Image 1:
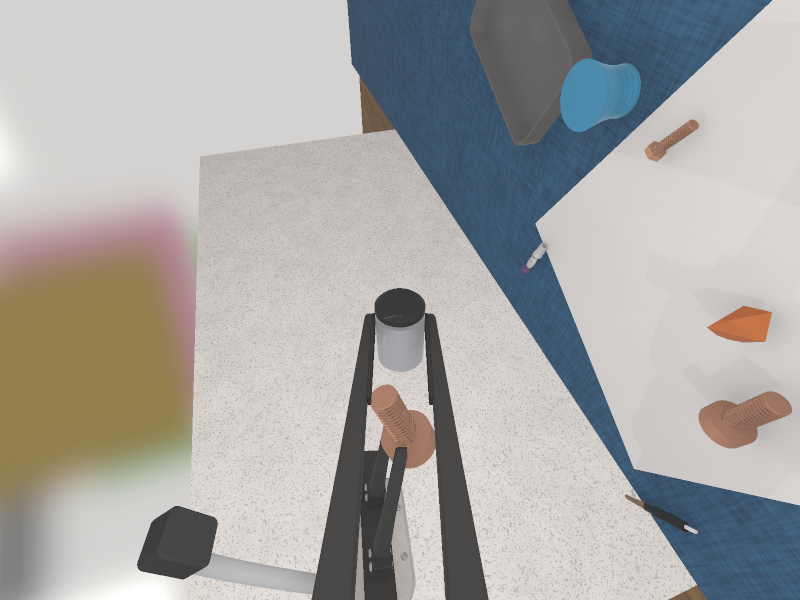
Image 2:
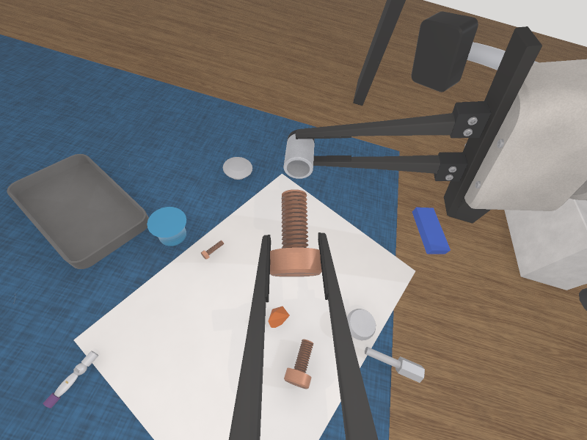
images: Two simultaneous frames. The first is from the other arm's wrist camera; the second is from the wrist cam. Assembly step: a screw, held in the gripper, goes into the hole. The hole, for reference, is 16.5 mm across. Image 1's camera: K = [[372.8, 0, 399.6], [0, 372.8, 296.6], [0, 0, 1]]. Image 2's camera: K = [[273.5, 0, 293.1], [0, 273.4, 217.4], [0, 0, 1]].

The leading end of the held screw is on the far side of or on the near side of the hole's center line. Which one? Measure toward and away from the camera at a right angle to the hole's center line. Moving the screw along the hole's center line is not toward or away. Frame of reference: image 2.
Near side
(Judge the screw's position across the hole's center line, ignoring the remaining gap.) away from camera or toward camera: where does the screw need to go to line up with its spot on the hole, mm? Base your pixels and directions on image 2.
away from camera, 9.6 mm
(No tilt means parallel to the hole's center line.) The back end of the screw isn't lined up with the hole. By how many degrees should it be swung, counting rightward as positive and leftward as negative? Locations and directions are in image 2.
-6°
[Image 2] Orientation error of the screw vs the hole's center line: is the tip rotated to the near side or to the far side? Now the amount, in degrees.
18 deg to the near side
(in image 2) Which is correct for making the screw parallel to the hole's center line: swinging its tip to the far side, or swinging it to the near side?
Far side
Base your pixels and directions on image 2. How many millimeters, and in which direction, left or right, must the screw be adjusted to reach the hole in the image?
1.1 mm, right
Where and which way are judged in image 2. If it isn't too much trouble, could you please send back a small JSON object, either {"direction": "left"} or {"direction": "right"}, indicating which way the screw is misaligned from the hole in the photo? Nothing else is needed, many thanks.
{"direction": "left"}
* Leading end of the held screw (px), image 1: (382, 396)
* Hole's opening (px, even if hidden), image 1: (400, 354)
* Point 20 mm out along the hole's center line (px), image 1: (401, 380)
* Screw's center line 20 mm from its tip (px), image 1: (395, 417)
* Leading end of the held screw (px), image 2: (294, 194)
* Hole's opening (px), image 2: (298, 168)
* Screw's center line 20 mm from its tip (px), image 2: (294, 225)
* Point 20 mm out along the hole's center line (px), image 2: (296, 190)
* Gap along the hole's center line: 31.7 mm
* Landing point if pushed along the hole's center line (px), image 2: (297, 158)
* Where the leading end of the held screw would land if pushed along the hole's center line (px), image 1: (379, 356)
